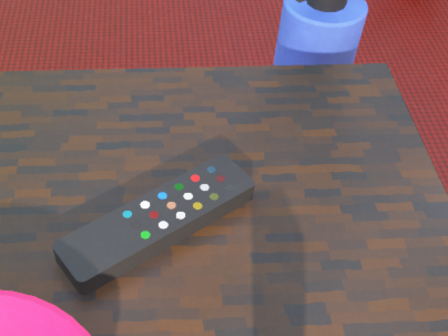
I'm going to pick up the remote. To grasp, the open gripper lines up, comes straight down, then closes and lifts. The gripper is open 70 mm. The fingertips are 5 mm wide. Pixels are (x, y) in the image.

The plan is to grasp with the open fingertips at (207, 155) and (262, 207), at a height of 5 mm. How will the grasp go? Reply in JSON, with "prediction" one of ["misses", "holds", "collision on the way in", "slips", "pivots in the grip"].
{"prediction": "holds"}
